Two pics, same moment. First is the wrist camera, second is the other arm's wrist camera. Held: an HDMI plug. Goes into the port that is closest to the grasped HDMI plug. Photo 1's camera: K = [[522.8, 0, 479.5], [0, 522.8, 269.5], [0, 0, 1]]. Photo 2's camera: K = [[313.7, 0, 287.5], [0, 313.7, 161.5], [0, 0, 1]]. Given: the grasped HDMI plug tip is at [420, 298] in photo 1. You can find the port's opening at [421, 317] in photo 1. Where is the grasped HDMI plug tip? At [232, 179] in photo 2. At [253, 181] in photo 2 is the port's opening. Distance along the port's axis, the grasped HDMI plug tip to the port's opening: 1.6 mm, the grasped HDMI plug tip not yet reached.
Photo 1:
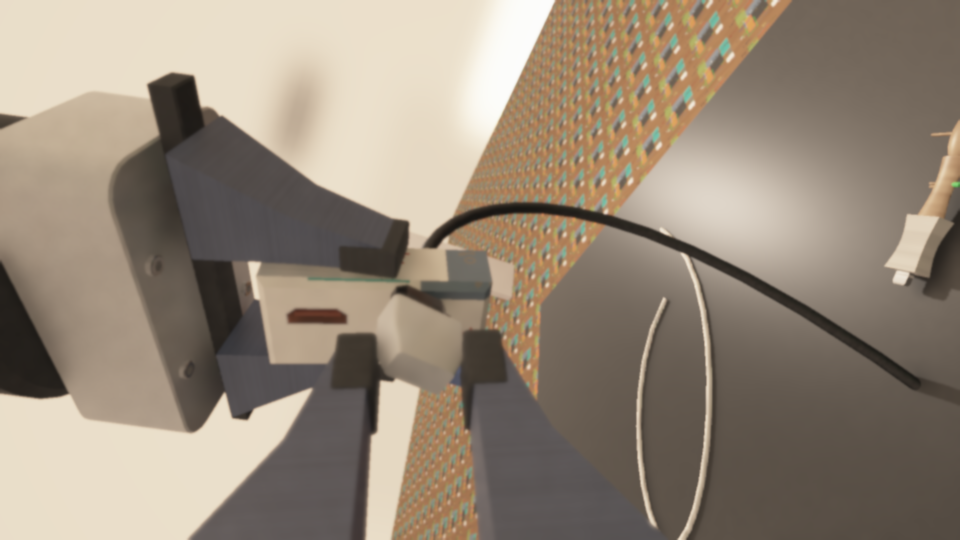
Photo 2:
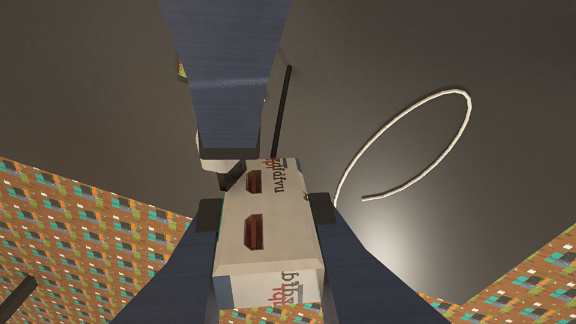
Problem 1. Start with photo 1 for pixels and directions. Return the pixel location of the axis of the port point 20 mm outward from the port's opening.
[422, 376]
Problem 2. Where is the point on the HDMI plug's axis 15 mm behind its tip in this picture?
[420, 338]
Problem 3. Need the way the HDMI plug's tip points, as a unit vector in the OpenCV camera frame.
[-0.09, -0.54, 0.84]
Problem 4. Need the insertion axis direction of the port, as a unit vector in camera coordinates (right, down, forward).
[-0.11, -0.59, 0.80]
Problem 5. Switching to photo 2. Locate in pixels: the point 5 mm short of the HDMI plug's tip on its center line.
[230, 168]
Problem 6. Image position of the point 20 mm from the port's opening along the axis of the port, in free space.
[250, 131]
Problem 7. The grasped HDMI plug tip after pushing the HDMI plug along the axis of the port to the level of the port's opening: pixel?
[232, 183]
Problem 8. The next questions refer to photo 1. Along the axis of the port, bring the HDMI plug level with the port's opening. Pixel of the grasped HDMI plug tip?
[420, 294]
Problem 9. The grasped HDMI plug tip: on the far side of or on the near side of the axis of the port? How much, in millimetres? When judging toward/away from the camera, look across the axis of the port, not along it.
8 mm to the near side
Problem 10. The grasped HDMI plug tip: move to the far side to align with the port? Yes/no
yes
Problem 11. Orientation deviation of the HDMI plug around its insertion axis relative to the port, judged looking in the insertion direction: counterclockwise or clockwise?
clockwise
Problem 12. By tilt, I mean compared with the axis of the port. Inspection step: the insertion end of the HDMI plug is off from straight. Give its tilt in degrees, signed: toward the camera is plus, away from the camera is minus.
-3.5°
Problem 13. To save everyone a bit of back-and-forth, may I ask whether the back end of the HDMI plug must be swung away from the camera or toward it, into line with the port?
Away
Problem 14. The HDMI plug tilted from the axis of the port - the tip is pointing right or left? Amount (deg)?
1.3° right
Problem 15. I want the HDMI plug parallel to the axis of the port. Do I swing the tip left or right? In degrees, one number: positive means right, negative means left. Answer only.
-1.3
